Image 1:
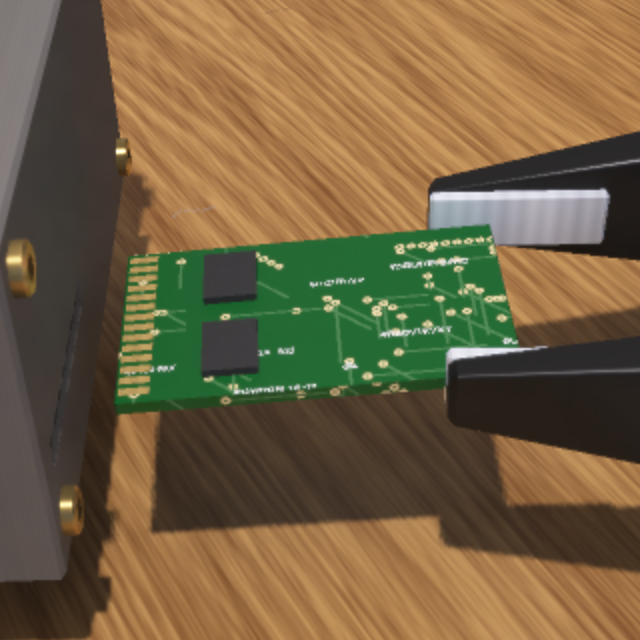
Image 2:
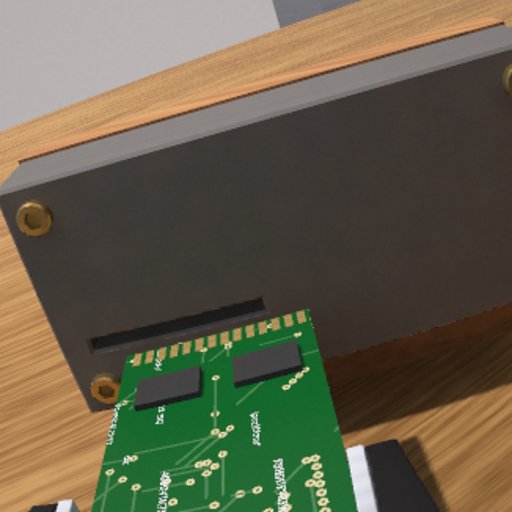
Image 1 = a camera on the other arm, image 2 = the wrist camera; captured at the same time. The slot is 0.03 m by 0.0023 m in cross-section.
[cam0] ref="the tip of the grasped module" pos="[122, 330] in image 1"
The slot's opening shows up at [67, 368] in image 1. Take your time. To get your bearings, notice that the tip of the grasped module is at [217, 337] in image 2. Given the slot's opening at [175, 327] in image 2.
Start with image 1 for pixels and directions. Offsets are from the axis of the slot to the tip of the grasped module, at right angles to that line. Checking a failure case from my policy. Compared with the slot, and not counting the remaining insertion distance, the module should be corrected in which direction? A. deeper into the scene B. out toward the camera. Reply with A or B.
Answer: B
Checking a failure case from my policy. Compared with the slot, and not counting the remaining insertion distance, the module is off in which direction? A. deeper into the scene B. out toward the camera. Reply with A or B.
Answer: A
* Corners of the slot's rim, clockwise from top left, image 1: [78, 286], [81, 301], [54, 461], [51, 446]
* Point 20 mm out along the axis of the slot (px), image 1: [237, 360]
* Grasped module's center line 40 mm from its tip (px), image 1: [454, 302]
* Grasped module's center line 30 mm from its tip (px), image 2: [217, 462]
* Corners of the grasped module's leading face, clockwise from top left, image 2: [127, 355], [307, 307], [310, 316], [130, 363]
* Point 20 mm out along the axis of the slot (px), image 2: [166, 400]
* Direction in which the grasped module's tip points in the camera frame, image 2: [0.00, -0.22, 0.98]
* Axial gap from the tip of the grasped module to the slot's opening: 5.9 mm
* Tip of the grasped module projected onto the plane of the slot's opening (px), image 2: [217, 318]
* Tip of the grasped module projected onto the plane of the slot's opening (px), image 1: [73, 333]
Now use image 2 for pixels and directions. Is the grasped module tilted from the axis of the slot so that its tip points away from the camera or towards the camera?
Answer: Away
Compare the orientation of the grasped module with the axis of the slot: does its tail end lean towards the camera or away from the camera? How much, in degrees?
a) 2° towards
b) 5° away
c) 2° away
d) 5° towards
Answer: a
